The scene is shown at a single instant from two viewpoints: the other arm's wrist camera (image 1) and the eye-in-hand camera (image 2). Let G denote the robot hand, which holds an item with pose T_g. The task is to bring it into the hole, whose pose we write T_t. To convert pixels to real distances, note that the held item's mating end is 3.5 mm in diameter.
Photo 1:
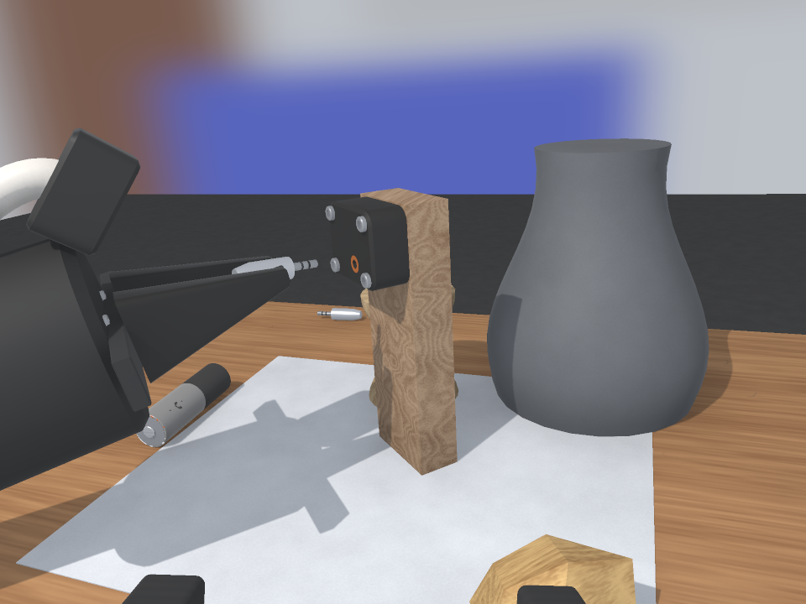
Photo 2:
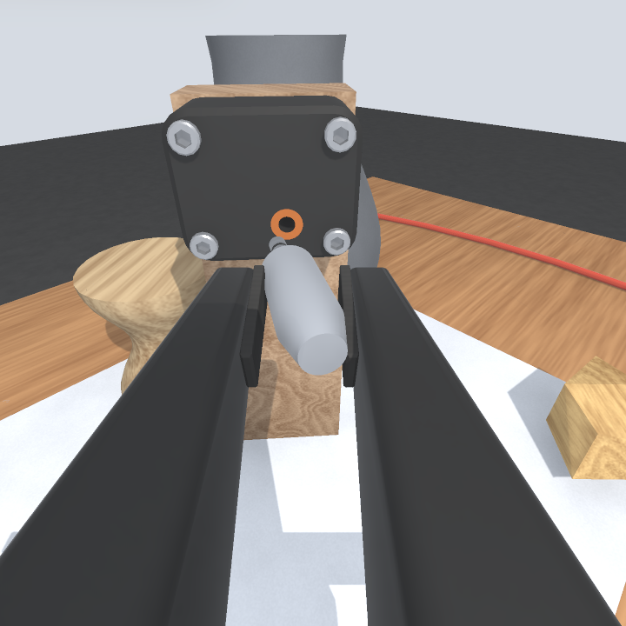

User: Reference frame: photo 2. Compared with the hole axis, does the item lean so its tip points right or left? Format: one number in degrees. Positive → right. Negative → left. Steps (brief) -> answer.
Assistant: Tip at (277, 243)
30 mm back along its center line: (307, 317)
If it were straight, that would be at (274, 332)
The difference has a component of 32.7 px right
At about 6.86 px/mm, that's 32.7 / 6.86 = 4.8 mm
Its rear end leans asin(4.8 / 30) = 9° that way, so its tip points left
Answer: -9
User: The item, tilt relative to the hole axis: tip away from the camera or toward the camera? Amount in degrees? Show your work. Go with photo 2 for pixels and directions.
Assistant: Tip at (277, 243)
30 mm back along its center line: (307, 317)
If it were straight, that would be at (274, 332)
The difference has a component of 13.1 px toward the camera
At about 5.45 px/mm, that's 13.1 / 5.45 = 2.4 mm
Its rear end leans asin(2.4 / 30) = 5° that way, so its tip points away from the camera
Answer: 5 degrees away
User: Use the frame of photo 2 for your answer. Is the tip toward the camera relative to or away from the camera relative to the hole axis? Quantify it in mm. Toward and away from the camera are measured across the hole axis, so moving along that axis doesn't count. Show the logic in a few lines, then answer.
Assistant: Photo 2: tip at (277, 243), hole at (286, 224)
Photo 1: tip at (316, 263), hole at (354, 264)
Let g be the gap along the axis, d the offset away from photo 2's camera, and s the offset to the right in photo 2
s ≈ -2.2 mm
In photo 2 it looks 3.8 mm out along the axis: 0.39 g + 0.92 d + 0.03 s = 3.8
In photo 1 it looks 16.6 mm out along the axis: 0.92 g + 0.13 d - 0.37 s = 16.6
Solving: g = 17.6 mm, d = -3.3 mm
Answer: 3.3 mm toward
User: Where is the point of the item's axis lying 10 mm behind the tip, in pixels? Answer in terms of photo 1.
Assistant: (297, 266)
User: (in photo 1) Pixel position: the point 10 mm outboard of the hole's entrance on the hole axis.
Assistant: (334, 268)
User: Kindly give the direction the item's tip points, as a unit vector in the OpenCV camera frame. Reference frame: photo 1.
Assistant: [0.78, -0.18, 0.60]
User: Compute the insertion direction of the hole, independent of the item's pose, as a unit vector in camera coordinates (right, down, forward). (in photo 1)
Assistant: [0.87, -0.21, 0.45]
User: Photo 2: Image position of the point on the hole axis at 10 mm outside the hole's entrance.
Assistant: (287, 241)
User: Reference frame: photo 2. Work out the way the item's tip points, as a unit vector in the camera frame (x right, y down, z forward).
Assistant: [-0.22, -0.51, 0.83]
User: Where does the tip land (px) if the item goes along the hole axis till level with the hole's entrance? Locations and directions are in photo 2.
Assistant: (277, 212)
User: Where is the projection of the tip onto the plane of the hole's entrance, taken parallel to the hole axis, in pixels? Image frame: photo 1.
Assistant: (352, 256)
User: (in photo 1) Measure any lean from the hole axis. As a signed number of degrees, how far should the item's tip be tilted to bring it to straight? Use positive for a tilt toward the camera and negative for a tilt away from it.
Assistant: +10°
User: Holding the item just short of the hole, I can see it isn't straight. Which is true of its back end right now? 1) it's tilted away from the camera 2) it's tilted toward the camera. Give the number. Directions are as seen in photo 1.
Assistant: 2
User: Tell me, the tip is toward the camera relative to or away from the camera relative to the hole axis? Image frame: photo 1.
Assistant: away
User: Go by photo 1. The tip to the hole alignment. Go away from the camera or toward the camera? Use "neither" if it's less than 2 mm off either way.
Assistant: neither
